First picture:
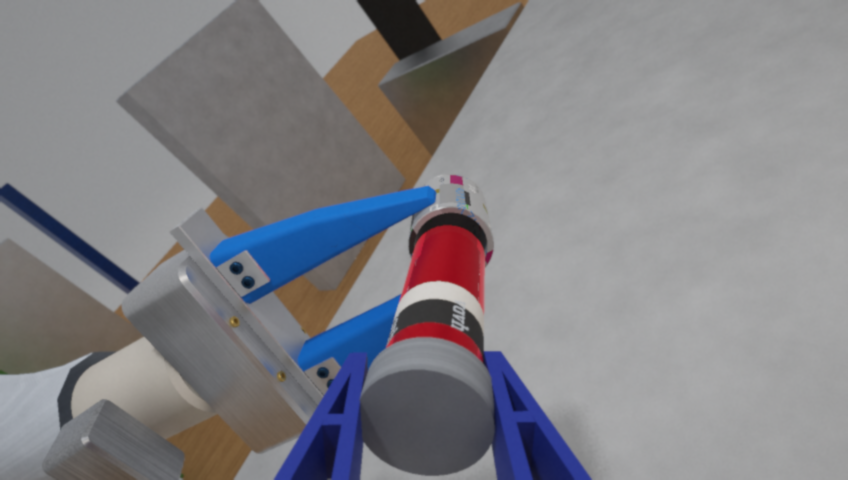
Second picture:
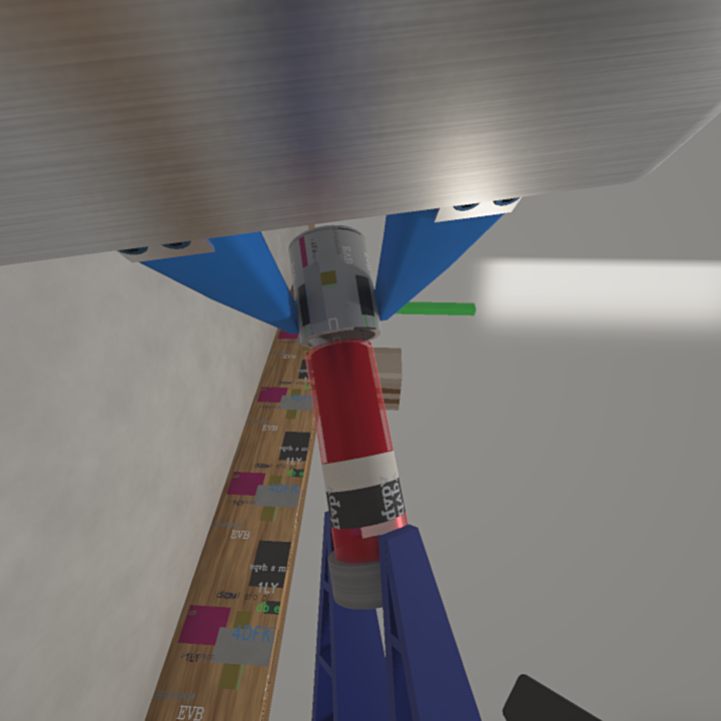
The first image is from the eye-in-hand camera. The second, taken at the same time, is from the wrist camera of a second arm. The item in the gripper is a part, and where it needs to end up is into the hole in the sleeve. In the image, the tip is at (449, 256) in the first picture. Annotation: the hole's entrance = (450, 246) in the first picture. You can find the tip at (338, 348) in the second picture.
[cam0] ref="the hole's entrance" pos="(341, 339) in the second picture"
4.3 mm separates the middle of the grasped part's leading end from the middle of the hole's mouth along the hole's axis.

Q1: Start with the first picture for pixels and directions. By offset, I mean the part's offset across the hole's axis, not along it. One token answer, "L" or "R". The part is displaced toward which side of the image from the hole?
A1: L
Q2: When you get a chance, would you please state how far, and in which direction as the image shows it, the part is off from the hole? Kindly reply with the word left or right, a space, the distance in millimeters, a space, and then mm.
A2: left 0.9 mm
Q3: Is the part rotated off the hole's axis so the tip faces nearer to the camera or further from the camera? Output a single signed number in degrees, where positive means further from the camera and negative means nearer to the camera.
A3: -0.8
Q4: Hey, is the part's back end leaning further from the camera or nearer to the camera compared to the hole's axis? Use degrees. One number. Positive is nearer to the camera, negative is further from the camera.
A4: -0.8
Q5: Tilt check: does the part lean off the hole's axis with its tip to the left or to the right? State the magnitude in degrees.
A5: right, 4.5 deg
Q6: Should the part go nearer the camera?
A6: Yes
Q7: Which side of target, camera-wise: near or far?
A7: Far.
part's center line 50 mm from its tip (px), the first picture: (438, 329)
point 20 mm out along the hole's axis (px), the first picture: (451, 269)
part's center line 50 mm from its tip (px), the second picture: (360, 470)
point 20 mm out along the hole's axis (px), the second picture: (348, 385)
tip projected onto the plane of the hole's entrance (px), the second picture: (337, 339)
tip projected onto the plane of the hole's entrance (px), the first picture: (449, 252)
